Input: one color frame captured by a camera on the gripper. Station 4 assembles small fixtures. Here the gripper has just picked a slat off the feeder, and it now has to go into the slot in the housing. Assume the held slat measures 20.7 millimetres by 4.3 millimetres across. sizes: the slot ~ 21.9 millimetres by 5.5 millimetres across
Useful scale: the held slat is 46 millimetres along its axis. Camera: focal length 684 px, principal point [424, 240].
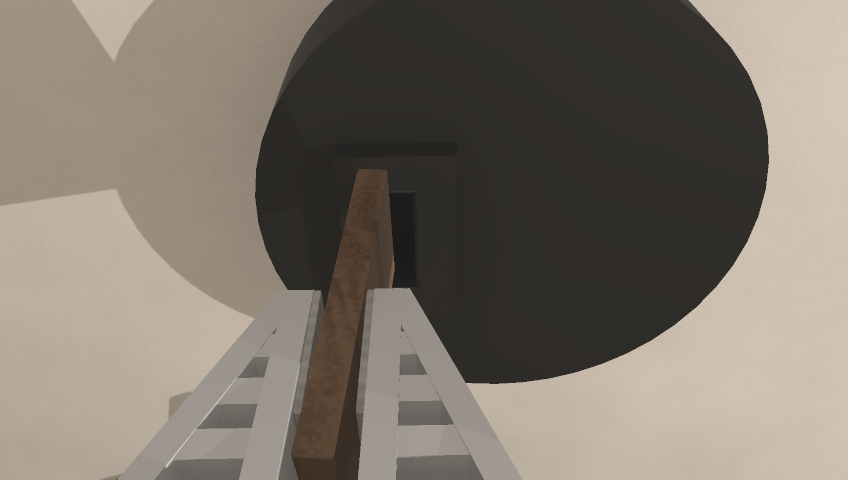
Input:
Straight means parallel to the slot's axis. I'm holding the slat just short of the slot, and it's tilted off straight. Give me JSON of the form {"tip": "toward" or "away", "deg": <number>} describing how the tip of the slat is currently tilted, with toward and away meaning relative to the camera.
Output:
{"tip": "toward", "deg": 6}
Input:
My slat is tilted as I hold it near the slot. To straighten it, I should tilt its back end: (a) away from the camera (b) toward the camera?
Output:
b
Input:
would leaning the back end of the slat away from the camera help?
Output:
no
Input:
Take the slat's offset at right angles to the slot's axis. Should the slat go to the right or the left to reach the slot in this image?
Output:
The right
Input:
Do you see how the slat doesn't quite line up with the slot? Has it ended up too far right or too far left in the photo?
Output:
It's ended up too far left.
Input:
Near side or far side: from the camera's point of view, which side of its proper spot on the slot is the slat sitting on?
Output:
Near side
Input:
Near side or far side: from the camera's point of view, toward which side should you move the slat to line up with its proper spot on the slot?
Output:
Far side
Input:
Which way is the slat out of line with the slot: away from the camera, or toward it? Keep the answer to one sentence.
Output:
It is out of line toward the camera.
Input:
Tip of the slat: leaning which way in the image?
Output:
Right
